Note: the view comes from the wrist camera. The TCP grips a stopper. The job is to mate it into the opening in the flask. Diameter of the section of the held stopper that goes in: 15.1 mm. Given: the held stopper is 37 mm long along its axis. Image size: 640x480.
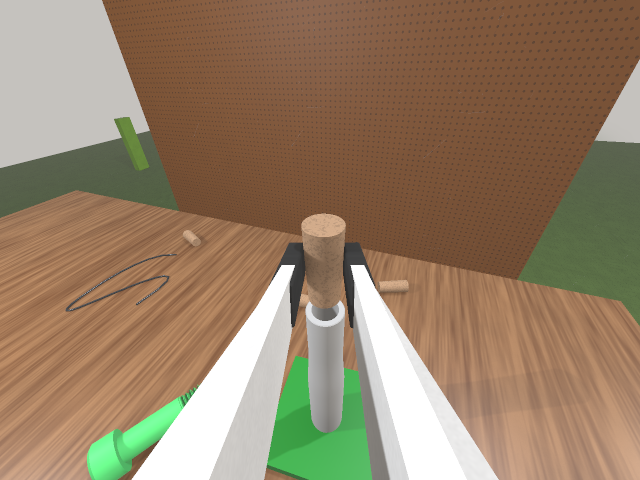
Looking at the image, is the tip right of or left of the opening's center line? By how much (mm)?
0.3 mm left
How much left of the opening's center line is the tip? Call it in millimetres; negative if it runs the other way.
0.3
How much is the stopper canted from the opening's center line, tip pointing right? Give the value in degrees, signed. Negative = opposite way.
0
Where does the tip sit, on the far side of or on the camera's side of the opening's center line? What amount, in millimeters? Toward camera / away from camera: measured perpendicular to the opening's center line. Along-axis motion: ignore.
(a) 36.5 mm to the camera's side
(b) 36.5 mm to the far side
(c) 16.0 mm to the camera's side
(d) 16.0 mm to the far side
c
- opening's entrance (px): [325, 309]
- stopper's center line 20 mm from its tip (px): [323, 260]
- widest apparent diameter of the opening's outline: 28 px
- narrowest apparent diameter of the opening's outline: 22 px
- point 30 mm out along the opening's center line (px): [324, 268]
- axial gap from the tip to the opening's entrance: 28.3 mm
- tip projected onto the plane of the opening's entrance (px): [325, 335]
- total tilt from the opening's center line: 0°
